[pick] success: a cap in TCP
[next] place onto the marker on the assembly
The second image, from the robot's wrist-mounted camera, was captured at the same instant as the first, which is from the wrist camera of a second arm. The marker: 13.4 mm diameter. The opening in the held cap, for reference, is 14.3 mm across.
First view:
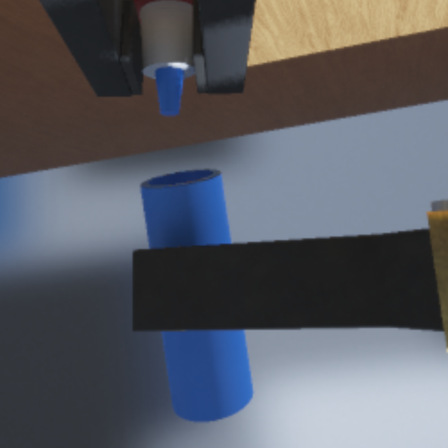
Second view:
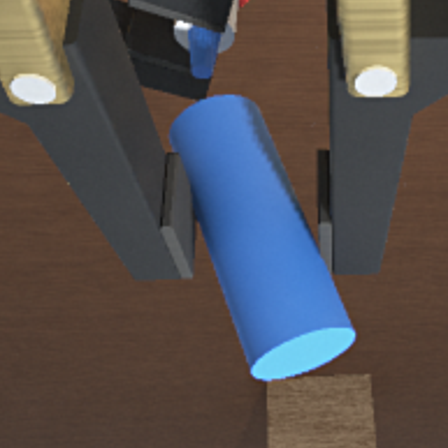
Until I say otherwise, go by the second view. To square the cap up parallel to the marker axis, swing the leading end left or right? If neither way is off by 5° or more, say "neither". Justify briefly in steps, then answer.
Leading end at (215, 126)
30 mm back along its center line: (267, 259)
If it were straight, that would be at (207, 270)
The difference has a component of 58.8 px right
At about 5.89 px/mm, that's 58.8 / 5.89 = 10.0 mm
Its back end leans asin(10.0 / 30) = 19° that way, so its leading end points left
So: Right
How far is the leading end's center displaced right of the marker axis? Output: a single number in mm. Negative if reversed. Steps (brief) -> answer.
Leading end at (215, 126), marker at (202, 72)
Gap along the axis ≈ 13.8 mm
Pushed straight on, it lands at (218, 68)
Its miss has a component of 15.8 px right
Scale that way ≈ 5.18 px/mm
Offset = 15.8 / 5.18 = 3.1 mm
So: 3.1
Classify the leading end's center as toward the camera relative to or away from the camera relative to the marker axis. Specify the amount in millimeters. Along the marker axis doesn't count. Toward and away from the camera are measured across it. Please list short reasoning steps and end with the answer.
The second view: leading end at (215, 126), marker at (202, 72)
The first view: leading end at (180, 177), marker at (169, 113)
Let g be the gap along the axis, d the offset away from the second view's camera, and s the offset to the right in the second view
s ≈ 3.1 mm
In the second view it looks 9.7 mm out along the axis: 0.77 g + 0.63 d - 0.01 s = 9.7
In the first view it looks 2.2 mm across the axis (right is positive): -0.97 d + 0.22 s = 2.2
Solving: g = 13.9 mm, d = -1.6 mm
So: Toward, 1.6 mm
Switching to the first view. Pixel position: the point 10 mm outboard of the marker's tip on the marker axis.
(170, 158)
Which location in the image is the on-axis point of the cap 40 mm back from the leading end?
(207, 359)
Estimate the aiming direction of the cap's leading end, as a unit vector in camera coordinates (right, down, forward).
[-0.15, -0.99, 0.00]
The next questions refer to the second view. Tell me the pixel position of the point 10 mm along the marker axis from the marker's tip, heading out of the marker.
(199, 113)
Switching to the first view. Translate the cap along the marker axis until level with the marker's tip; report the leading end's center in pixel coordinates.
(179, 116)
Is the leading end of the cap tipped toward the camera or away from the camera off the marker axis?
Toward
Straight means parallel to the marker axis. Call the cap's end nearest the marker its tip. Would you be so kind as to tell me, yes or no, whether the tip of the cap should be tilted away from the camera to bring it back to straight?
Yes
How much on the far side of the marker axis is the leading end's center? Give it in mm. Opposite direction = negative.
2.7
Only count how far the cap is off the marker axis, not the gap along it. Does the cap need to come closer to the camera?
Yes.
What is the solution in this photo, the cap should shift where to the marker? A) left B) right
A
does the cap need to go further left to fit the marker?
yes
